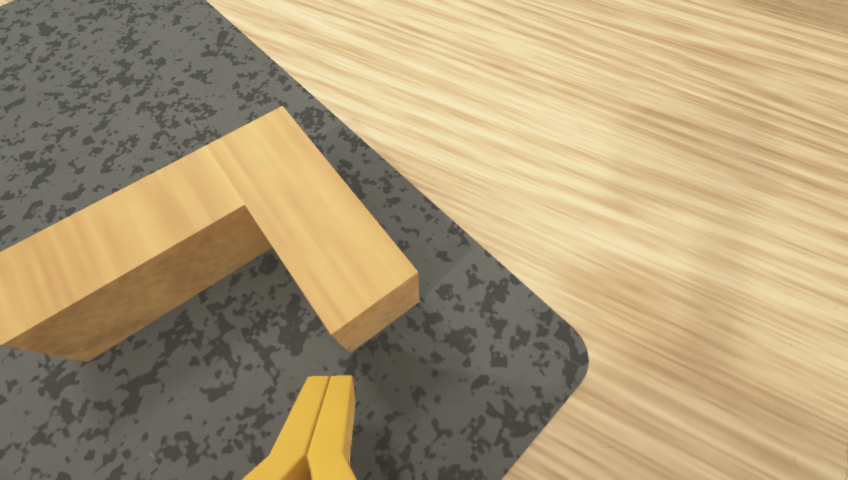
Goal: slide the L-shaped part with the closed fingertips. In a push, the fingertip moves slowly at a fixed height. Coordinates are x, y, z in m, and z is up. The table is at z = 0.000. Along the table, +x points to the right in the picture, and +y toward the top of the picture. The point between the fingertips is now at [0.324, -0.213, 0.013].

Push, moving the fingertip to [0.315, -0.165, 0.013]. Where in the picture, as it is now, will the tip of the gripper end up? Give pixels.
[321, 239]

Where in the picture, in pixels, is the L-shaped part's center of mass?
[237, 238]

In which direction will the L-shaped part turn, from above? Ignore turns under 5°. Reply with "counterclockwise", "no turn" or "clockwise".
counterclockwise
